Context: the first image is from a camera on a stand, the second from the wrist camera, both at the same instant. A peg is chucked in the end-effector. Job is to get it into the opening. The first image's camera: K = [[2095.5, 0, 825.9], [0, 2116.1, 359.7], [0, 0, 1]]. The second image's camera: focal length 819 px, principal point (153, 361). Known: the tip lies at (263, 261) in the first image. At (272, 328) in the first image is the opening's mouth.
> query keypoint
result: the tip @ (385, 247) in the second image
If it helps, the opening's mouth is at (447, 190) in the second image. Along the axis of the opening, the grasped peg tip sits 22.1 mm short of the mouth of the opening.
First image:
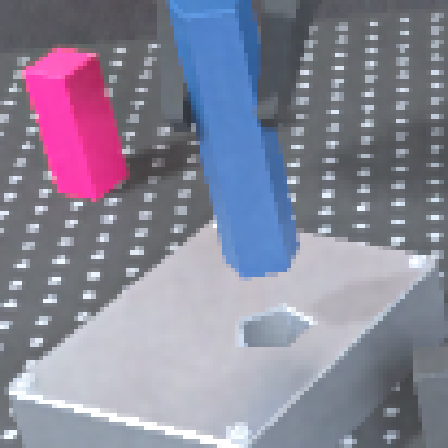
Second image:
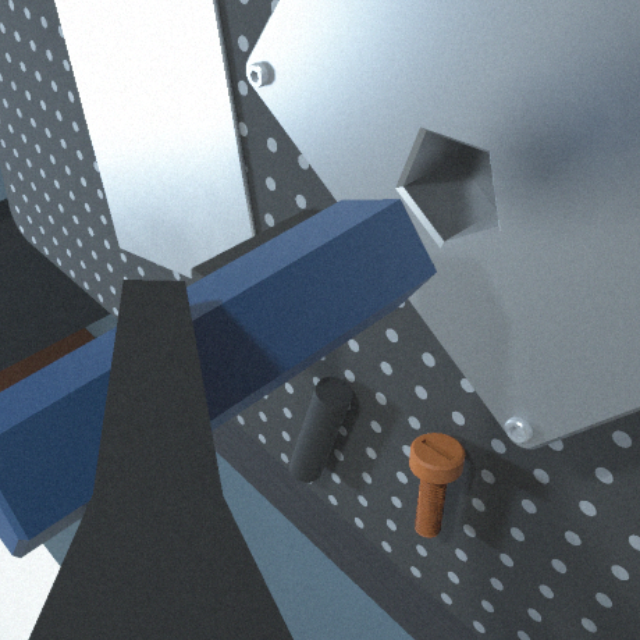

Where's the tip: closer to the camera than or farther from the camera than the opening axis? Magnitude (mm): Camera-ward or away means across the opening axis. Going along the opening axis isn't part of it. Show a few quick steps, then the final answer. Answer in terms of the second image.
The second image: tip at (385, 247), opening at (447, 190)
The first image: tip at (263, 261), opening at (272, 328)
Let g be the gap along the axis, d the offset away from the second image's camera, and s the offset downward in the second image
s ≈ 3.8 mm
In the second image it looks 14.3 mm out along the axis: 0.7 g + 0.71 d - 0.01 s = 14.3
In the first image it looks 20.8 mm out along the axis: 0.85 g - 0.41 d + 0.32 s = 20.8
Solving: g = 22.2 mm, d = -1.7 mm
Final answer: Closer, 1.7 mm
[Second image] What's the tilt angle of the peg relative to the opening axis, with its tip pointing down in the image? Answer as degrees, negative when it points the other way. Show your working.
Tip at (385, 247)
50 mm back along its center line: (181, 373)
If it were straight, that would be at (176, 366)
The difference has a component of 7.8 px down in the image
At about 6.05 px/mm, that's 7.8 / 6.05 = 1.3 mm
Its tail end leans asin(1.3 / 50) = 1° that way, so its tip points up in the image
Final answer: -1
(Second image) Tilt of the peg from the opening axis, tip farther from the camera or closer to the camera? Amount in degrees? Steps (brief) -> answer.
If it were straight, the peg would be seen about 50° from end-on
It's seen about 49° from end-on
Its tail end leans 50 - 49 = 1° closer to the camera, so its tip points farther from the camera
Final answer: Farther, 1°
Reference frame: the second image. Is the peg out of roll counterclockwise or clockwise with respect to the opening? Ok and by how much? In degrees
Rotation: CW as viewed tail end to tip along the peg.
Counterclockwise, 21°
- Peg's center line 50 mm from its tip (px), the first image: (233, 117)
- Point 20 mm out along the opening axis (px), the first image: (259, 274)
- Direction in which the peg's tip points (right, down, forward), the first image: [0.04, 0.84, 0.54]
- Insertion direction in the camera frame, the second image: [0.80, -0.45, 0.39]
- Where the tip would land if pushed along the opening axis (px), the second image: (462, 203)
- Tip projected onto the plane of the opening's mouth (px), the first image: (276, 320)
